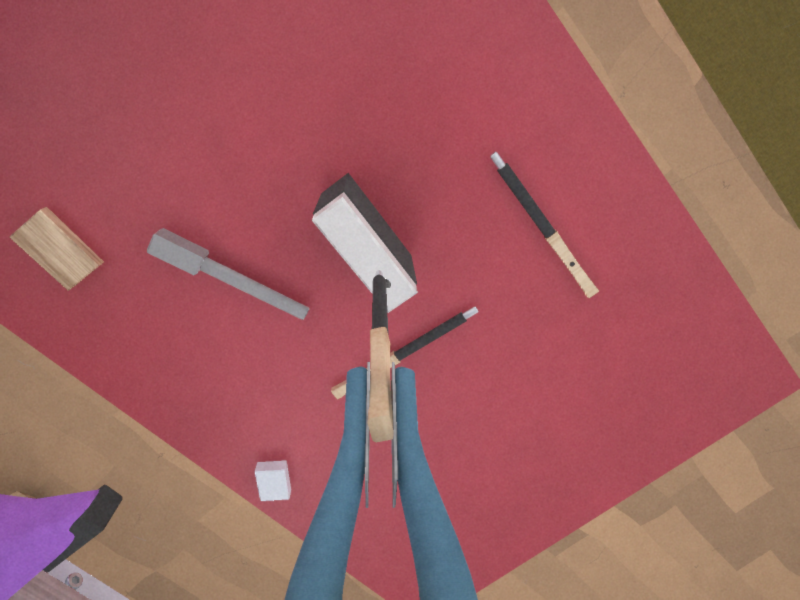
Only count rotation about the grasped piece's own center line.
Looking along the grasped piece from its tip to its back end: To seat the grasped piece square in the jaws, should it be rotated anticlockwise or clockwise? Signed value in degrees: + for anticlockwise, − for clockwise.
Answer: 13.4
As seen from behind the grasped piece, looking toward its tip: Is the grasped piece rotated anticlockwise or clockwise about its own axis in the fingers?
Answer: anticlockwise
